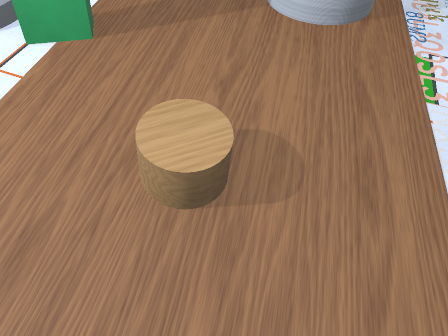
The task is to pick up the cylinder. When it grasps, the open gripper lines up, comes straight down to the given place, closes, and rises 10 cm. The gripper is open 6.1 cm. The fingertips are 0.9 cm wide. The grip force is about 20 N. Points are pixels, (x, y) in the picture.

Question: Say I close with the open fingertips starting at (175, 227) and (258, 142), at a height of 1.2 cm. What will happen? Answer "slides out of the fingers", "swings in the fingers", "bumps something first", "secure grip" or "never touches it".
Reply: slides out of the fingers
